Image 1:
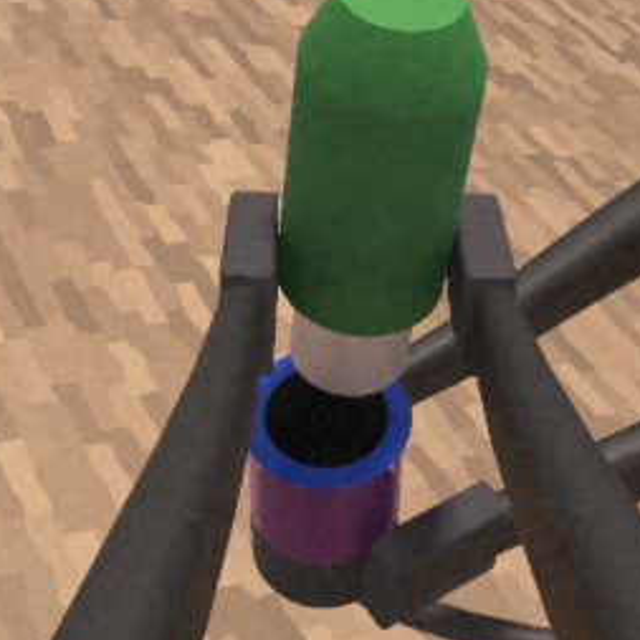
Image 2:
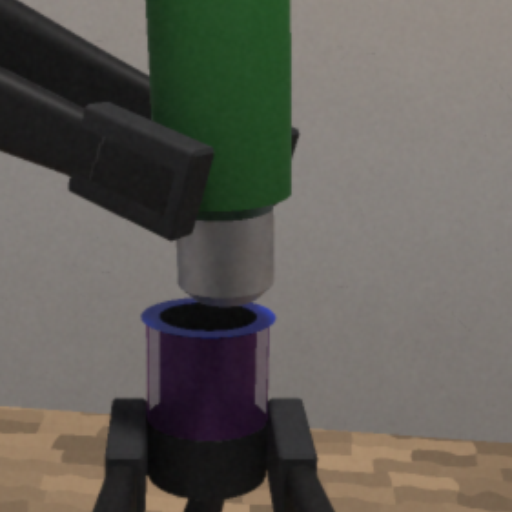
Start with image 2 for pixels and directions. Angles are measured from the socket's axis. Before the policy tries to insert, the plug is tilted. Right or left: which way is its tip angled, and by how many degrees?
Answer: Right, 2 degrees

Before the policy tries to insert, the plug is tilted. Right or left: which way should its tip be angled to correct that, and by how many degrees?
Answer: Left, 2 degrees

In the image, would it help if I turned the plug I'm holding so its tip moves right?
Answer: No

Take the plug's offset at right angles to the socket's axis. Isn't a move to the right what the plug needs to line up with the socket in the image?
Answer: No

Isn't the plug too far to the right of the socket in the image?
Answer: Yes

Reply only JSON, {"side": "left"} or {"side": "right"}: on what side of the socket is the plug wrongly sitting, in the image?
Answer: {"side": "right"}

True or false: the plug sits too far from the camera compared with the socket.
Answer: False

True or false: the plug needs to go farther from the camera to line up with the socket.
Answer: True

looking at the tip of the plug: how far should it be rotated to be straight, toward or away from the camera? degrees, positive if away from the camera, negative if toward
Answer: -4°

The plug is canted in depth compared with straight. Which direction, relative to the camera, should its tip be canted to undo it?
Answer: Toward the camera

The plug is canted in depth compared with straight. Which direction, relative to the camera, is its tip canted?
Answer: Away from the camera
